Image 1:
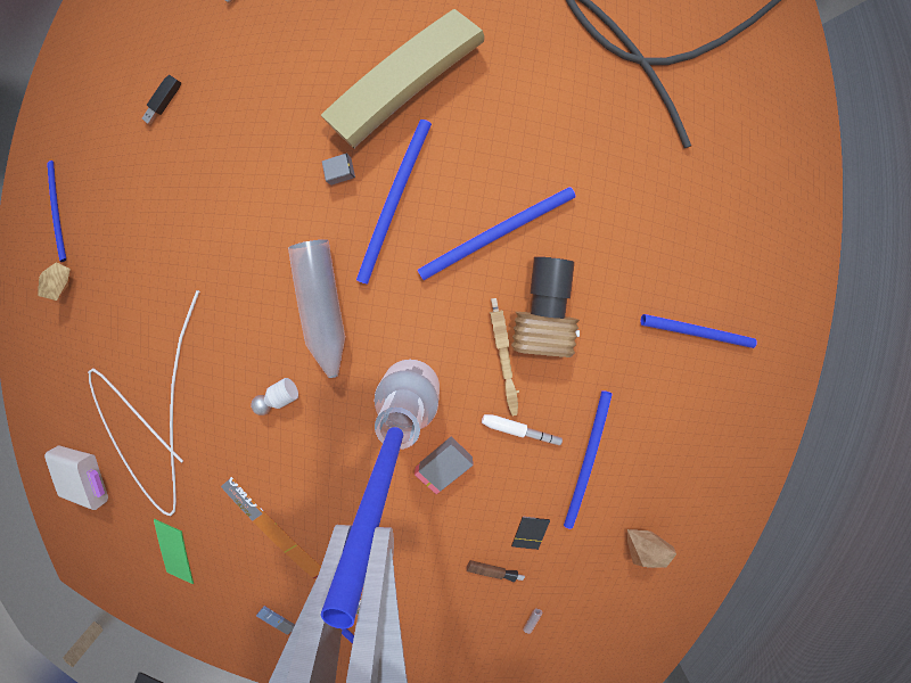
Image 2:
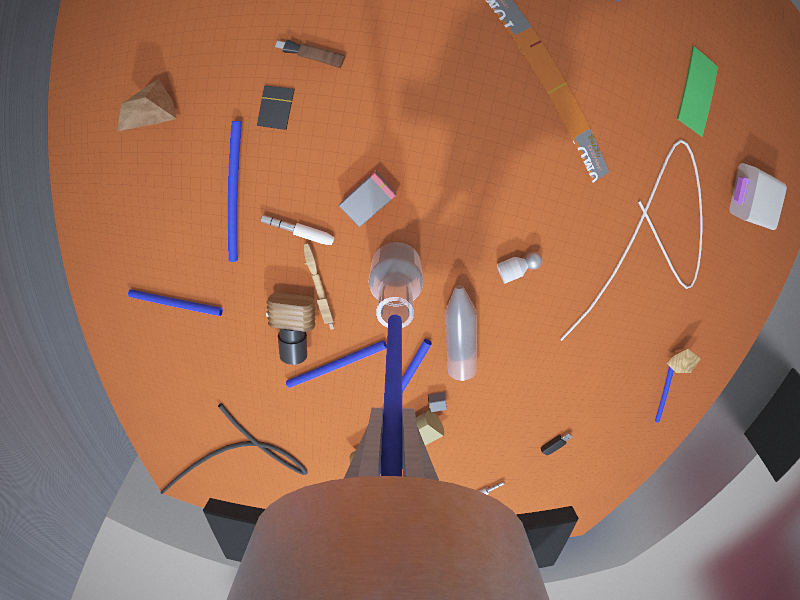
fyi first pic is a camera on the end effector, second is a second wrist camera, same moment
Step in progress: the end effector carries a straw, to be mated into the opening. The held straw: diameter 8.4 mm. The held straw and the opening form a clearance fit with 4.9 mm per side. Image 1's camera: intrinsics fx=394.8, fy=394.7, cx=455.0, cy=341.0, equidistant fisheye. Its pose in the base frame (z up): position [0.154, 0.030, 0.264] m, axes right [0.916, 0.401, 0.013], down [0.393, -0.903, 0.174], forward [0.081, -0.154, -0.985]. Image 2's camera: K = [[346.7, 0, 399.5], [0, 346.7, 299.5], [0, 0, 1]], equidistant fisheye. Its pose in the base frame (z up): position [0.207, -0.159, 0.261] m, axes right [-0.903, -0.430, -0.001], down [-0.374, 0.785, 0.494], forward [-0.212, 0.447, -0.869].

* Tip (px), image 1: (395, 434)
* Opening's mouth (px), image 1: (397, 428)
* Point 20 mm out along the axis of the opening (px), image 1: (391, 444)
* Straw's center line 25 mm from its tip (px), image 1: (387, 457)
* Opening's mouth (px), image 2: (395, 313)
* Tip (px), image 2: (394, 320)
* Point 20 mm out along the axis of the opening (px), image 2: (394, 331)
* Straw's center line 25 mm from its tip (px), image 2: (394, 345)
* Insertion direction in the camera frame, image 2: [0.00, -0.49, 0.87]
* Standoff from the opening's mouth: 8 mm
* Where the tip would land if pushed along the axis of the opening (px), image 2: (395, 313)
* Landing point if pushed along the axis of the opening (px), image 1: (397, 428)

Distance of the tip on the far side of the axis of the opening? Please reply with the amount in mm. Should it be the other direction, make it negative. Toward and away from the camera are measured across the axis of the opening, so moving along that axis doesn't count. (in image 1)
0

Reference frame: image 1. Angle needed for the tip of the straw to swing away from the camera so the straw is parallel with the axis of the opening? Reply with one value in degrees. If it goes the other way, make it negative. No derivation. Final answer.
0.0
